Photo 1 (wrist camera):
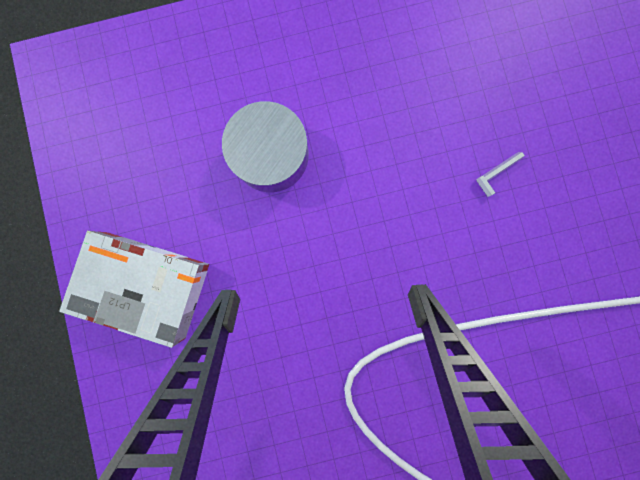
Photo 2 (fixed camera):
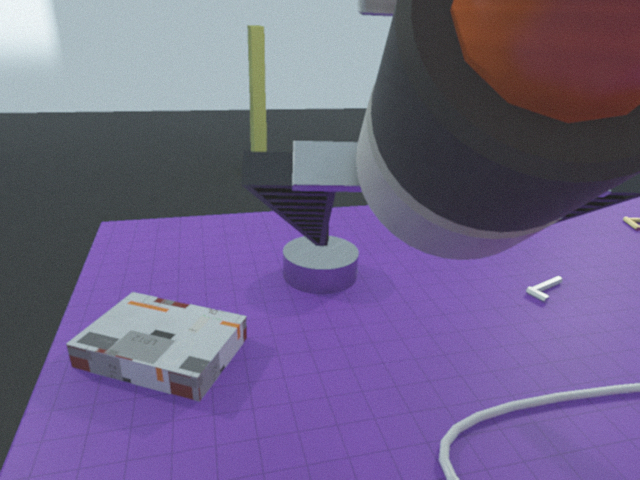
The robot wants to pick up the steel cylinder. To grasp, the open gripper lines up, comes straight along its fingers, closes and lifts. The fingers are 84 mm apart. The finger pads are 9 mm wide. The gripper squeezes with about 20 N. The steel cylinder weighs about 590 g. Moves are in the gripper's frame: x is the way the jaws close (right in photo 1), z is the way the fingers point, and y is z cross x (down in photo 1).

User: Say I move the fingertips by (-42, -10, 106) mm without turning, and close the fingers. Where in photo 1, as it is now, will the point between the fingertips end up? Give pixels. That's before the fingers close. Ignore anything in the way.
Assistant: (263, 162)

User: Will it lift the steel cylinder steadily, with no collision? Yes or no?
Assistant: No
